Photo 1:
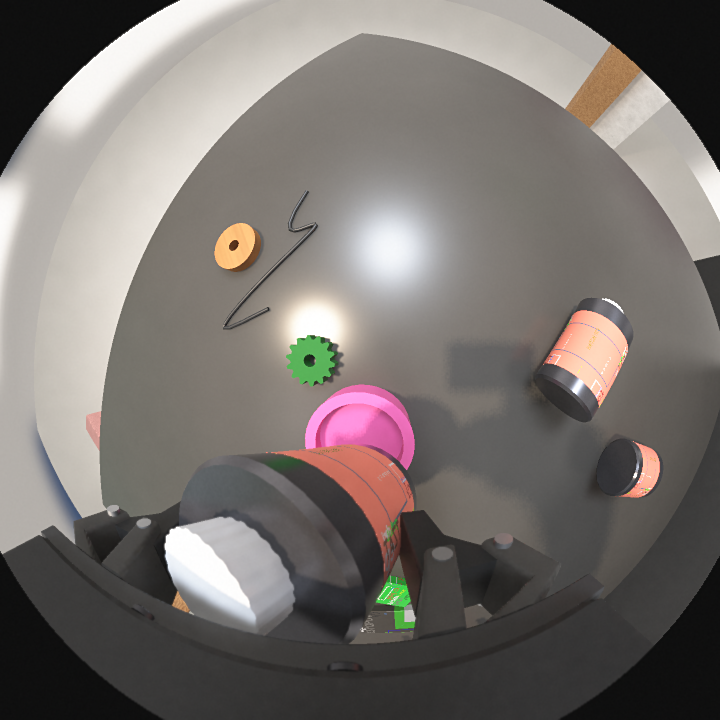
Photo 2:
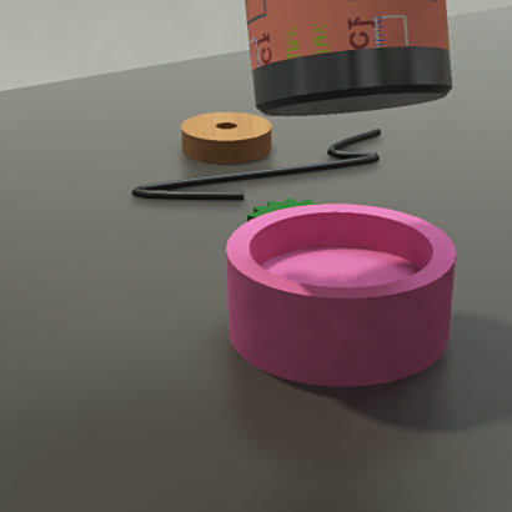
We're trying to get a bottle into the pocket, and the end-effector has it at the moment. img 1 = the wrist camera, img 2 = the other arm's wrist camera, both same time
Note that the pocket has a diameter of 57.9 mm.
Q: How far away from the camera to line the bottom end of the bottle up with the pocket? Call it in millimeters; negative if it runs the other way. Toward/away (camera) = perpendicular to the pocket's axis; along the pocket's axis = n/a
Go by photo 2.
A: 9.1

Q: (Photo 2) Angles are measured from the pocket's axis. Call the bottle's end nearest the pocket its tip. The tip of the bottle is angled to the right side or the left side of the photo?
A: It is angled to the right side.

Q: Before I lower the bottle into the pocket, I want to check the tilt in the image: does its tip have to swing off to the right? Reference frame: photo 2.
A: No

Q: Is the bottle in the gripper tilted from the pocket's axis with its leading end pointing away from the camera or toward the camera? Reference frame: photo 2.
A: Toward

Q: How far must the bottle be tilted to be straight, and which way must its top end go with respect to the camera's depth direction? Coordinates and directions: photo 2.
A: 22 degrees, top end toward the camera
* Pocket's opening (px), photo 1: (358, 446)
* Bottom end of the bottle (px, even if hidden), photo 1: (358, 499)
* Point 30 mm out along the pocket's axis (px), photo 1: (352, 467)
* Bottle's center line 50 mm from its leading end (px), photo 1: (304, 536)
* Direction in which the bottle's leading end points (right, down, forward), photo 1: [0.32, 0.24, 0.92]
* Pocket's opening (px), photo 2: (341, 247)
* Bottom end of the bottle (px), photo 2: (354, 105)
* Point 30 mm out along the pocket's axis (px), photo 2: (343, 155)
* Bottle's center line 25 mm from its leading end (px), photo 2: (346, 14)
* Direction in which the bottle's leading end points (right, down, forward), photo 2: [0.09, 0.98, 0.15]
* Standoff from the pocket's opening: 48.0 mm
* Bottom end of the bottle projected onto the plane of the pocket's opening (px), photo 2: (349, 259)
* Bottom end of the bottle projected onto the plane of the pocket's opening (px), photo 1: (367, 457)

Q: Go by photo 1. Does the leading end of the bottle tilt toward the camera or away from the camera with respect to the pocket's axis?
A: Away

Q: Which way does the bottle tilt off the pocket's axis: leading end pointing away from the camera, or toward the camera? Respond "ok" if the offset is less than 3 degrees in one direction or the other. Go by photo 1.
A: Away
